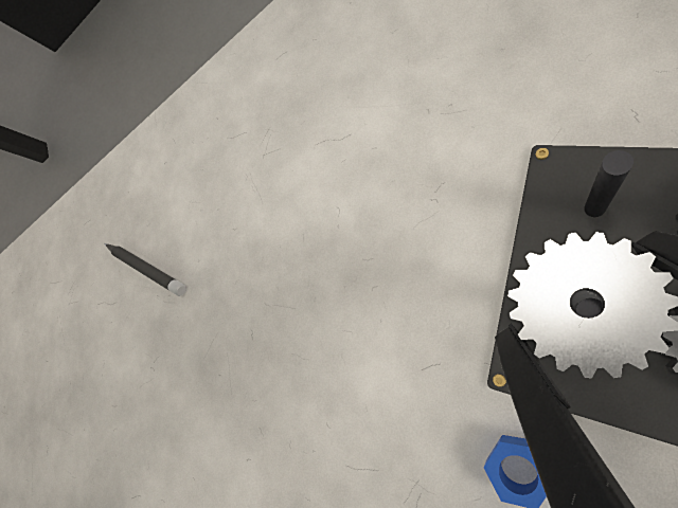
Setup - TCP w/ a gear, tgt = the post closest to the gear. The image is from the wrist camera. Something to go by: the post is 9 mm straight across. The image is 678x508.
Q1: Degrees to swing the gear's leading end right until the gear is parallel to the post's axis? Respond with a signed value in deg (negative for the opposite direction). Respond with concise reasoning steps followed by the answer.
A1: Leading end at (584, 304)
10 mm back along its center line: (586, 302)
If it were straight, that would be at (588, 303)
The difference has a component of 1.6 px left
At about 3.85 px/mm, that's 1.6 / 3.85 = 0.4 mm
Its back end leans asin(0.4 / 10) = 2° that way, so its leading end points right
Answer: -2

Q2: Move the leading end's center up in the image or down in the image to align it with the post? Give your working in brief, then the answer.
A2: Leading end at (584, 304), post at (591, 311)
Gap along the axis ≈ 6.4 mm
Pushed straight on, it lands at (582, 305)
Its miss has a component of 5.9 px up in the image
Scale that way ≈ 2.97 px/mm
Offset = 5.9 / 2.97 = 2.0 mm
Answer: down

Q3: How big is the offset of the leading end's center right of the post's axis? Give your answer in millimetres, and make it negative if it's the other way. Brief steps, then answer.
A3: Leading end at (584, 304), post at (591, 311)
Gap along the axis ≈ 6.4 mm
Pushed straight on, it lands at (582, 305)
Its miss has a component of 8.2 px left
Scale that way ≈ 3.45 px/mm
Offset = 8.2 / 3.45 = 2.4 mm
Answer: -2.4

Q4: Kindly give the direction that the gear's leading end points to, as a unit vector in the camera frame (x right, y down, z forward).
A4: [0.49, 0.17, 0.86]

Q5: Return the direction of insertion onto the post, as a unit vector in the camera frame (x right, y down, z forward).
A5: [0.45, 0.16, 0.88]

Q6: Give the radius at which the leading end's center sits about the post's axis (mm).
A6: 3.1 mm
